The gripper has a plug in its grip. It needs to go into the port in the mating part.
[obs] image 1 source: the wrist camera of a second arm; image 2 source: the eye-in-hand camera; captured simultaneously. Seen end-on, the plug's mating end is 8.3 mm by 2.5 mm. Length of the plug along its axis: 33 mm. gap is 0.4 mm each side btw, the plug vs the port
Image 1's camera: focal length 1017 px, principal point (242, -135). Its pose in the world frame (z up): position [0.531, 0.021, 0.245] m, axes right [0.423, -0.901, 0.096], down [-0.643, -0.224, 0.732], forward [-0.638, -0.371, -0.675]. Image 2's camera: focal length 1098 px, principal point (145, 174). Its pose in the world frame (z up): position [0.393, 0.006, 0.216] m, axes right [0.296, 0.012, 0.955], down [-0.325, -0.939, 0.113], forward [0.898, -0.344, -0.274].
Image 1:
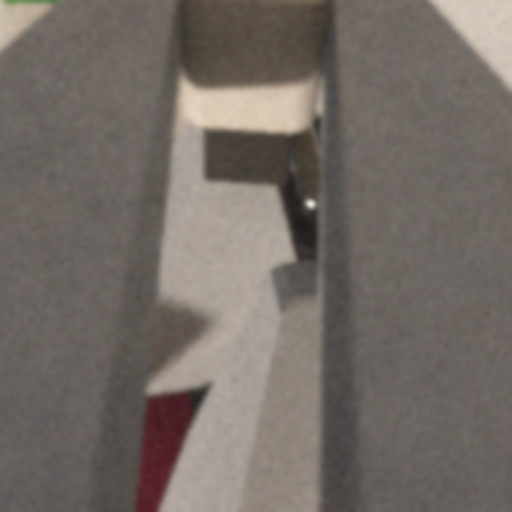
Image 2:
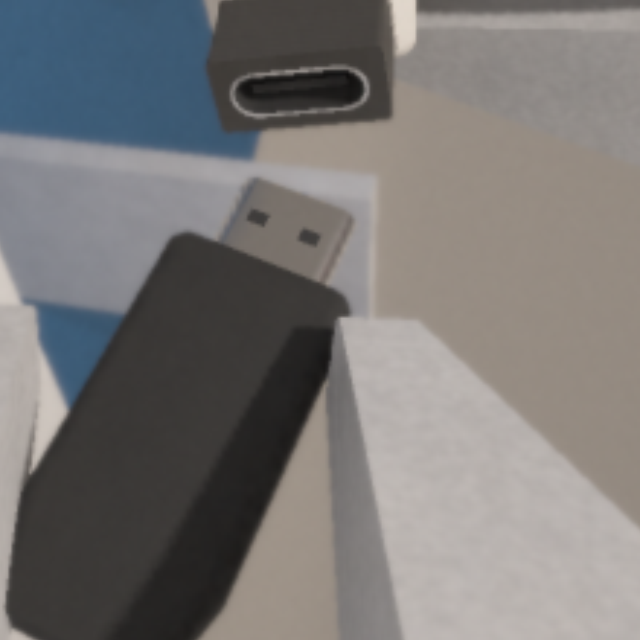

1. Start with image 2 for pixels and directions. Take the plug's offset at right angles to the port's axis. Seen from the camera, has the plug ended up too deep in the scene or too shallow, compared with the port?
Too deep
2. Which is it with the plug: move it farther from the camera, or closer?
Move it closer to the camera, 5.0 mm.
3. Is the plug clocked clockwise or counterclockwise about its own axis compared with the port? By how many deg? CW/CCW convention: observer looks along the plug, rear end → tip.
17 deg clockwise
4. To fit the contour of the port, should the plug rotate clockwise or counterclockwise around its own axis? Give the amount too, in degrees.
17 deg counterclockwise
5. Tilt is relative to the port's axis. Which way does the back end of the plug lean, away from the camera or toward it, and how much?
Away from the camera, 10 degrees.
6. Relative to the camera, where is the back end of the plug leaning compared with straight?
Away from the camera
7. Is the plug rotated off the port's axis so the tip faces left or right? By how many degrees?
16 deg right
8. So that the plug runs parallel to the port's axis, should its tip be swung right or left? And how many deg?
16 deg left
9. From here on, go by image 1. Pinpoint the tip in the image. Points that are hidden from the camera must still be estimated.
(307, 157)
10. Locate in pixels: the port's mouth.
(248, 115)
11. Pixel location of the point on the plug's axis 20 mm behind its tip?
(310, 208)
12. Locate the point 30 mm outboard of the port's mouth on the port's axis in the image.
(238, 291)
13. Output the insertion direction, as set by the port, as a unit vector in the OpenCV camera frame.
[0.03, -0.75, -0.66]
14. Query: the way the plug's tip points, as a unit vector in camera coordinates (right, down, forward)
[-0.07, -0.50, -0.86]
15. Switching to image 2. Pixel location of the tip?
(300, 201)
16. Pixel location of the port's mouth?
(298, 91)
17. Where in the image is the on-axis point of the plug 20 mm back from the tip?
(173, 448)
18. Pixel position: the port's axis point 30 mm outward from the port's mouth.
(248, 461)
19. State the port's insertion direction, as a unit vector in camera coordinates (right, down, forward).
[0.18, -0.67, 0.72]
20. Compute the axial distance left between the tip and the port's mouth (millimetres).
5.8
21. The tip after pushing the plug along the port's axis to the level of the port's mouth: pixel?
(307, 147)
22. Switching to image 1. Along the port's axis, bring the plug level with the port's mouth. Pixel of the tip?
(312, 116)
